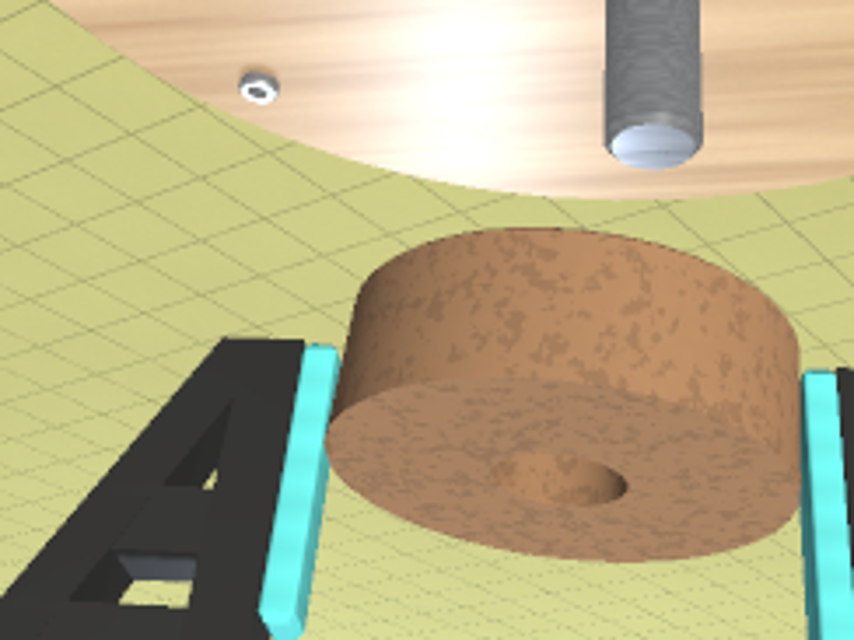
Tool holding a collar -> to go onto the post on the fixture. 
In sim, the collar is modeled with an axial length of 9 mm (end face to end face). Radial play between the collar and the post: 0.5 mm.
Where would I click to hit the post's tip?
(653, 147)
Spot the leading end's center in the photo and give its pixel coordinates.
(574, 338)
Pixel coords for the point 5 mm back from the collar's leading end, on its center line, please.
(566, 417)
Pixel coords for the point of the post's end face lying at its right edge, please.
(694, 148)
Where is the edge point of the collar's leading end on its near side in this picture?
(571, 226)
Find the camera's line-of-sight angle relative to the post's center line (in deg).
57
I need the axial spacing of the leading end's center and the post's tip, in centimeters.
1.4
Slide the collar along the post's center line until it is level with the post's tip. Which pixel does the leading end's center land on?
(582, 138)
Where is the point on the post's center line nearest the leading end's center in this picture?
(653, 347)
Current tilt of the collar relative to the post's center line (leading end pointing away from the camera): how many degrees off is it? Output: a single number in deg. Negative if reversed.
1
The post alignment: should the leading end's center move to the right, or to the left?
right
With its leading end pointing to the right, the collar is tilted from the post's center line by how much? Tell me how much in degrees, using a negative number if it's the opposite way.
4
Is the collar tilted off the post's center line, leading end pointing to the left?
no
